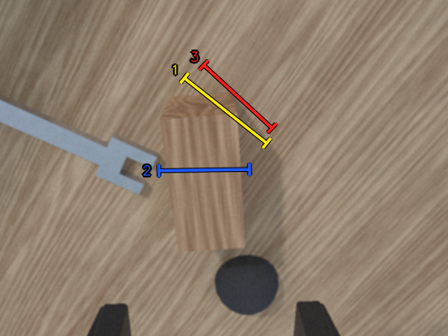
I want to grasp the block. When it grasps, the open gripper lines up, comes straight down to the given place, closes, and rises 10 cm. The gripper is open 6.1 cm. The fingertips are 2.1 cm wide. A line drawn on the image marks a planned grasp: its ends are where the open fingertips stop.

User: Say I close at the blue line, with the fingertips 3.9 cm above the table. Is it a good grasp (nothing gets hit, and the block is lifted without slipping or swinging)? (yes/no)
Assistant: yes
